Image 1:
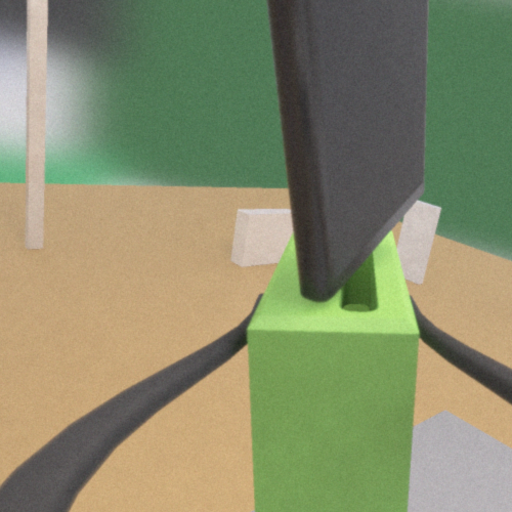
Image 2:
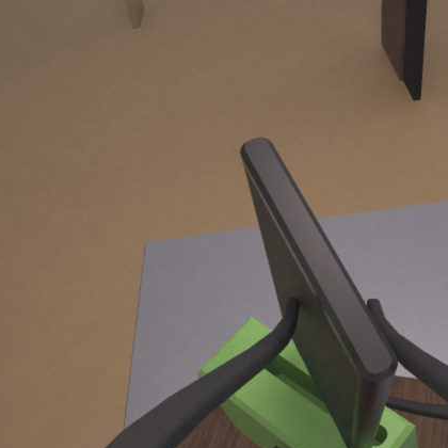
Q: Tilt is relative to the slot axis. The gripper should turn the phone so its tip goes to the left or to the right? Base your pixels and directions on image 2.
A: So the tip goes to the right.

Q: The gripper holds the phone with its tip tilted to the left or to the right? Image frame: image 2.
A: The tip is tilted to the left.

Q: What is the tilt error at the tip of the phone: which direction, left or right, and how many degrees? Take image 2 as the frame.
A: Left, 4°

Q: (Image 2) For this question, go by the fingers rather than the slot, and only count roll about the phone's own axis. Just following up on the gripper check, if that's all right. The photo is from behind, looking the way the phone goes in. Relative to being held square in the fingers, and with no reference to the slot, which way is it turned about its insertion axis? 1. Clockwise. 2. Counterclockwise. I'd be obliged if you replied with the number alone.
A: 2

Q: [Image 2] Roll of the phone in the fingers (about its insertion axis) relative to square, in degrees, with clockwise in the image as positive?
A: -28°

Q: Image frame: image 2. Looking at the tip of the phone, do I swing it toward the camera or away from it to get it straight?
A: Toward

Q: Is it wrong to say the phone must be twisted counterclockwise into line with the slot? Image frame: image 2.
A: No

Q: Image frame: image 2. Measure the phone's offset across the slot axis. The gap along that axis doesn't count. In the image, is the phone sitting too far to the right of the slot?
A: Yes

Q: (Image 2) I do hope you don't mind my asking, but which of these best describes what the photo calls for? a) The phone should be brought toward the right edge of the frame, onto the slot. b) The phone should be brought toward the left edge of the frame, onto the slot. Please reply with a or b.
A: b
